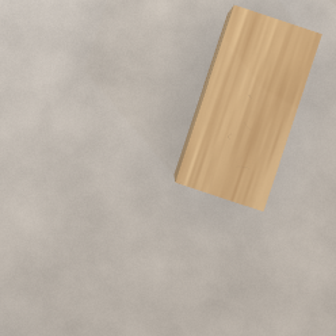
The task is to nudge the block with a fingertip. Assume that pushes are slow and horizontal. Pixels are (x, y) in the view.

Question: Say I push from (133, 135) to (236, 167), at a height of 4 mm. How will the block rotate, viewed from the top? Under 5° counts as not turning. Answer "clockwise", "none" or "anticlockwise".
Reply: anticlockwise
